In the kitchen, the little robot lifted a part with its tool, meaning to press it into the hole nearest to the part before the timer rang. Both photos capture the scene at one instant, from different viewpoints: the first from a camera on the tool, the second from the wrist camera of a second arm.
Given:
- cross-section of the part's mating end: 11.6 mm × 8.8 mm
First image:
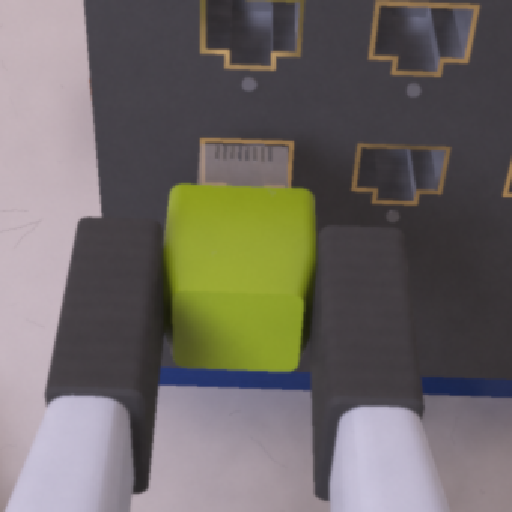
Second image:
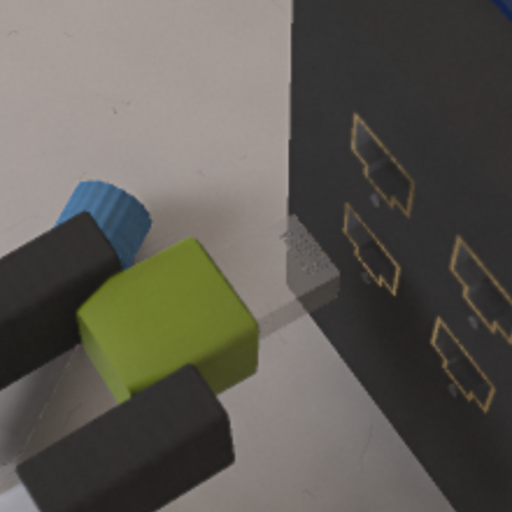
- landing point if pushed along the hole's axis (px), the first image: (244, 124)
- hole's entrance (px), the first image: (246, 163)
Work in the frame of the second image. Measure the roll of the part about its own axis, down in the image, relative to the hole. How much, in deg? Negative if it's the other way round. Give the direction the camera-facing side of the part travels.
0
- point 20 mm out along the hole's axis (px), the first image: (243, 251)
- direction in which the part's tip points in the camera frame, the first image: [0.02, -0.69, 0.72]
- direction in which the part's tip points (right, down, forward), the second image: [0.84, -0.47, 0.27]
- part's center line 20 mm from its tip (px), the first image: (239, 255)
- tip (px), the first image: (243, 165)
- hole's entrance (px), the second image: (371, 248)
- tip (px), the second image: (316, 255)
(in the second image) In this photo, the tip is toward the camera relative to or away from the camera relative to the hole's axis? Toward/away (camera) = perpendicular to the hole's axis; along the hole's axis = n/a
toward
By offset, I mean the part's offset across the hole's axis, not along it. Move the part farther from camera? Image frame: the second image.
Yes
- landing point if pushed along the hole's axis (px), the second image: (372, 223)
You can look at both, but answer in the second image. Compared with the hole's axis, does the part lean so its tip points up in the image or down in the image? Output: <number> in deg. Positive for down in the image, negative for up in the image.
1
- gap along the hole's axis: 9.7 mm
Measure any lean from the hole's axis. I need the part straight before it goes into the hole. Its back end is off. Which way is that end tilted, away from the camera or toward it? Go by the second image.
Toward the camera.
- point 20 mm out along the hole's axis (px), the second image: (257, 314)
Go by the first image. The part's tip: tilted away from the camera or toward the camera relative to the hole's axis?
away
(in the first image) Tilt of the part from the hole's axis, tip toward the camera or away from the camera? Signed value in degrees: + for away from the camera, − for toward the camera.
3
